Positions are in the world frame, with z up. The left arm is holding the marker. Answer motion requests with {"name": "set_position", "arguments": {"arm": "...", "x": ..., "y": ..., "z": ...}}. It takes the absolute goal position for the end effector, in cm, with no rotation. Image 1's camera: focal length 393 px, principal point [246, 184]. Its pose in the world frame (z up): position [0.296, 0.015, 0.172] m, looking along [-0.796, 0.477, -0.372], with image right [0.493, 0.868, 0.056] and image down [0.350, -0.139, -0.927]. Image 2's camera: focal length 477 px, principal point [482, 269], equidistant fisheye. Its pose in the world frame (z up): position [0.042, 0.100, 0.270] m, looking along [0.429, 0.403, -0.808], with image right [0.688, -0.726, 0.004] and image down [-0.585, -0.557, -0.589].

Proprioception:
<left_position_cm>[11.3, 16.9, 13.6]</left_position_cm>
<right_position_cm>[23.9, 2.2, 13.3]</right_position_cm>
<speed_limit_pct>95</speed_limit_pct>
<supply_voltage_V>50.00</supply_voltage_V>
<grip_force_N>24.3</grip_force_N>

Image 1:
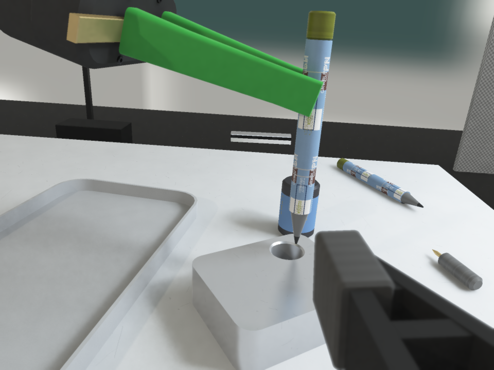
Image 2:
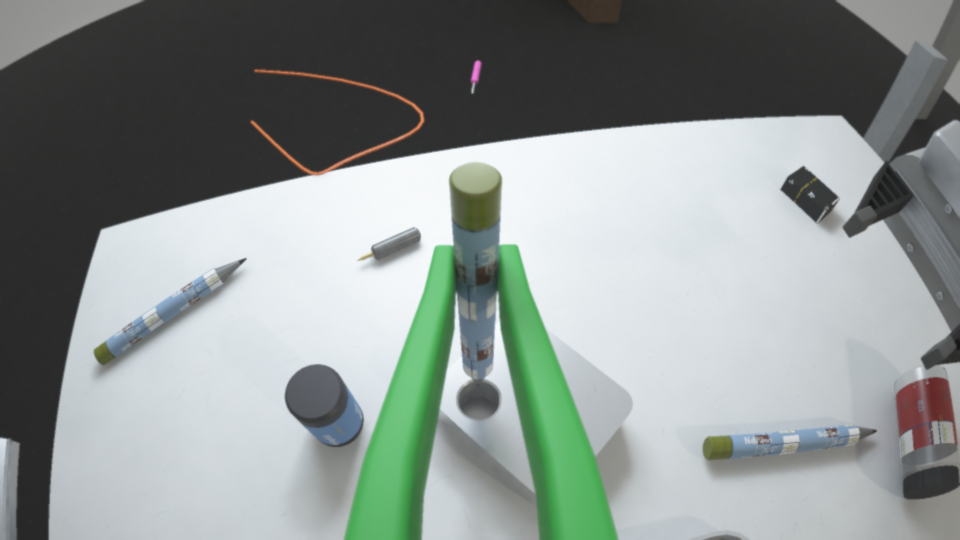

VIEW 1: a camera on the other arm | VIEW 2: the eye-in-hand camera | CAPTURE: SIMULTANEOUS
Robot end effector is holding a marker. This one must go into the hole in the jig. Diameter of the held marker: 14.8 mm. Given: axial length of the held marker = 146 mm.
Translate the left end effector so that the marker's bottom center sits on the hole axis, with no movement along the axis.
{"name": "set_position", "arguments": {"arm": "left", "x": 10.9, "y": 16.5, "z": 13.6}}
